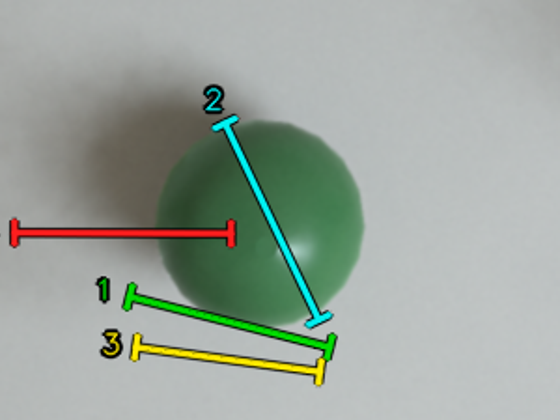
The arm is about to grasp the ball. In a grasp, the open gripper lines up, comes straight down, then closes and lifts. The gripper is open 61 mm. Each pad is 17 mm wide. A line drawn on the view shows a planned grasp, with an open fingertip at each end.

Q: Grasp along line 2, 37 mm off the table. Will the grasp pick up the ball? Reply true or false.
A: true
